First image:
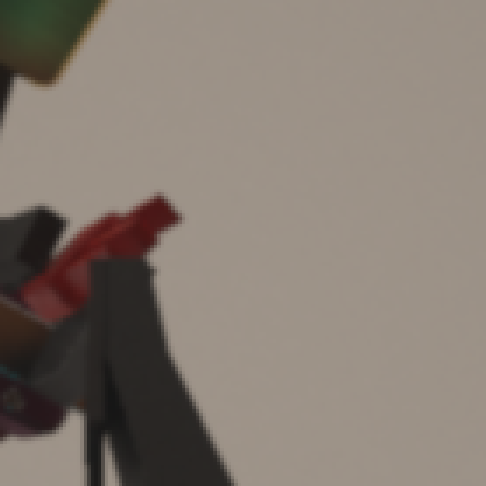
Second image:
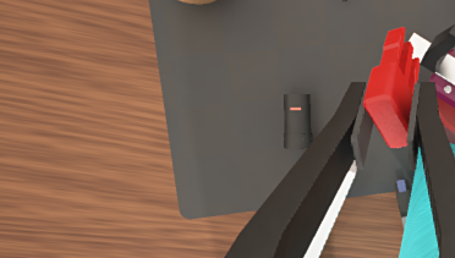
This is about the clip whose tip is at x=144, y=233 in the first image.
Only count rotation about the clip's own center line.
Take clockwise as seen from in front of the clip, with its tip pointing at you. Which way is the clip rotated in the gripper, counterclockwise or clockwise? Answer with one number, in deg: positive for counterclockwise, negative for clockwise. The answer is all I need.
-19.0
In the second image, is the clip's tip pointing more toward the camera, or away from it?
Away
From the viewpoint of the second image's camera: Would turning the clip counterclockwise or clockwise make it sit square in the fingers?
Clockwise
